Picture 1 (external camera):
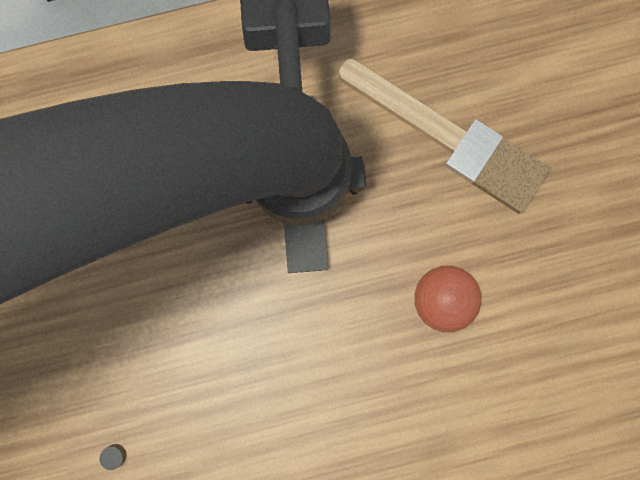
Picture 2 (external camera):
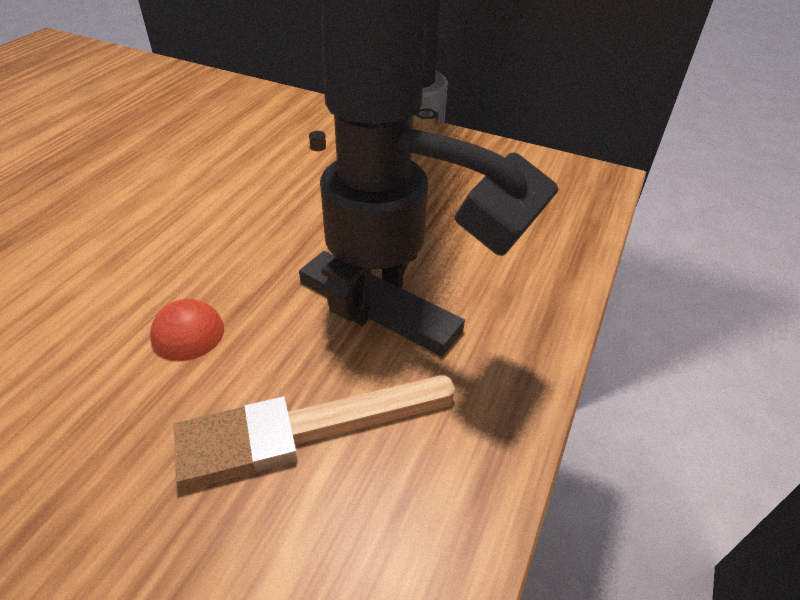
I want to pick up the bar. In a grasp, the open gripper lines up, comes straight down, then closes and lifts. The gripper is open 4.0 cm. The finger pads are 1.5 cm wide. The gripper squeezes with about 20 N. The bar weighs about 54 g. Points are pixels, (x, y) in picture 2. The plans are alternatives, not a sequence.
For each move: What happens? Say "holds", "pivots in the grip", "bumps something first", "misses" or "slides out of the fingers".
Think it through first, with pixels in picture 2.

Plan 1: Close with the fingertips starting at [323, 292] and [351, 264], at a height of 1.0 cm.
Way in: clear.
The fingers overlap it by 0.4 cm from their tips.
Width at the pads: 3.1 cm
Once gripped, the pads press on it head-on.
Weight: about 54 g
Center of mass: [378, 300], 4.1 cm horizontally from the middle of where it's gripped
The pads can hold that.
Answer: holds

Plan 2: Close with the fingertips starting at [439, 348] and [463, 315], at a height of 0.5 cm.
Way in: a finger hits the bar at [431, 336].
Answer: bumps something first

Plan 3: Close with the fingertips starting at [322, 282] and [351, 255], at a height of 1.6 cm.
Way in: clear.
Between the pads: nothing. They close 0.2 cm short of it.
Answer: misses
